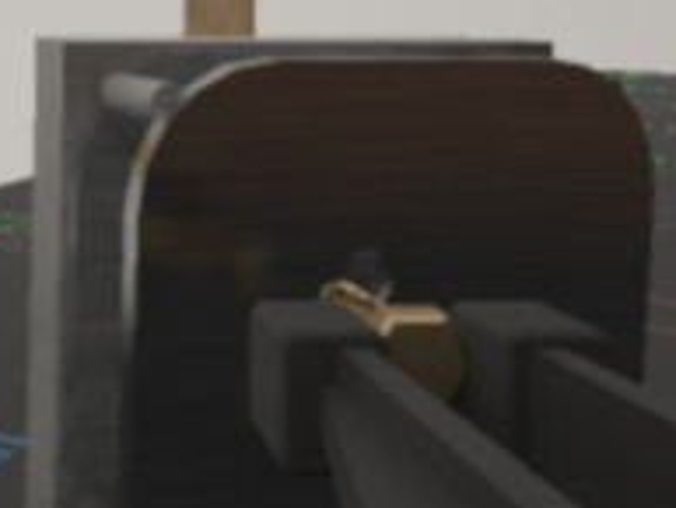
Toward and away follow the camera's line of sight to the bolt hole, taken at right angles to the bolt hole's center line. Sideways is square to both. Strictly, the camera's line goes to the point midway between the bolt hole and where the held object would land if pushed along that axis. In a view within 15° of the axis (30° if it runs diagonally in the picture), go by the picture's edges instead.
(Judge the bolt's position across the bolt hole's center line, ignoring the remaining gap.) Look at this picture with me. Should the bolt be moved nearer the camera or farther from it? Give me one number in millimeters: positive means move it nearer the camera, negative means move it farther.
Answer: -9.3 mm
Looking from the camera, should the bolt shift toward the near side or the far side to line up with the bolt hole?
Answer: Far side
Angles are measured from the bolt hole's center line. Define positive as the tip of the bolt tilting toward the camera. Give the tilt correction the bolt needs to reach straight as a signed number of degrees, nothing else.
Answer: 20
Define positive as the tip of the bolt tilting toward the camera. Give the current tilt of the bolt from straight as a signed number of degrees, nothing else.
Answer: -20
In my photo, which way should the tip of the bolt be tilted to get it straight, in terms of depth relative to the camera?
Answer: Toward the camera
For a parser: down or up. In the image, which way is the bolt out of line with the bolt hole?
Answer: down
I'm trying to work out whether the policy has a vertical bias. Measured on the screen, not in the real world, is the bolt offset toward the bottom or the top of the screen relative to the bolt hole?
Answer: Bottom
